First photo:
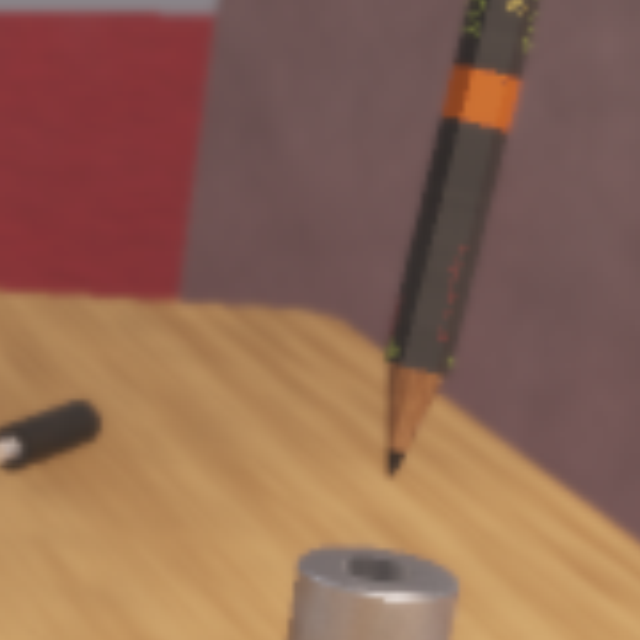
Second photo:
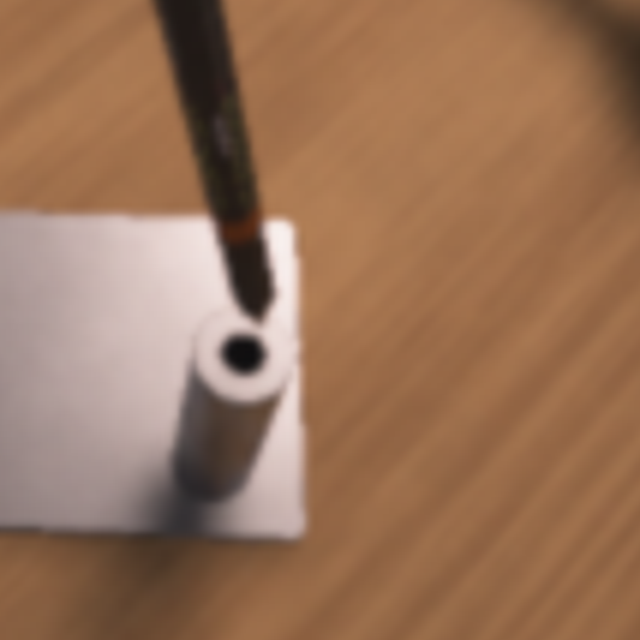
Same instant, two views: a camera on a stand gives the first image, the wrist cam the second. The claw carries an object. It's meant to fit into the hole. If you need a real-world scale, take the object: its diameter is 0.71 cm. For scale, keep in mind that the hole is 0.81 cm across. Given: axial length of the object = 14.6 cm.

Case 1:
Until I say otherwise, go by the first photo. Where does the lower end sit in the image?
(390, 476)
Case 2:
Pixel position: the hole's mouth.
(379, 570)
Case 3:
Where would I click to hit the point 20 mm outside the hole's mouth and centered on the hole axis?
(406, 385)
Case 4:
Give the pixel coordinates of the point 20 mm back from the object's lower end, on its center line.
(435, 287)
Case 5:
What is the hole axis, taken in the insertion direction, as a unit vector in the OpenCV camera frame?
[-0.13, 0.96, 0.26]
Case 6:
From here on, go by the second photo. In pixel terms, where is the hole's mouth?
(243, 353)
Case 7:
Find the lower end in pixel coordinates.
(261, 326)
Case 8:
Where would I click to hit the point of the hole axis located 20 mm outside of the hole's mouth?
(257, 305)
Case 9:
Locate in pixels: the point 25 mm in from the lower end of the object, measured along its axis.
(246, 259)
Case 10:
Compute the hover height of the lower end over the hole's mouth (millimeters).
10.6
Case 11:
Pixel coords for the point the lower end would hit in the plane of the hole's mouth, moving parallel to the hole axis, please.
(253, 351)
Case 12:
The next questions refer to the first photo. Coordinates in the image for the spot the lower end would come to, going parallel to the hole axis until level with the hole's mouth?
(375, 574)
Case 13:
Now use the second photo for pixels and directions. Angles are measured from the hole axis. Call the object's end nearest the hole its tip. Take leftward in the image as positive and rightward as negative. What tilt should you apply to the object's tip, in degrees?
11°
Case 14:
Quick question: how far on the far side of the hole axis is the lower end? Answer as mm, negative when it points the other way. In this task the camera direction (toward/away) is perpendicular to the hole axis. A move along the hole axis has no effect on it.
0.9
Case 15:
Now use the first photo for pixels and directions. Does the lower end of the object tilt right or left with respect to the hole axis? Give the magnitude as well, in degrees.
5° left
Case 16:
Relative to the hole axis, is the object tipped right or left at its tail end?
right
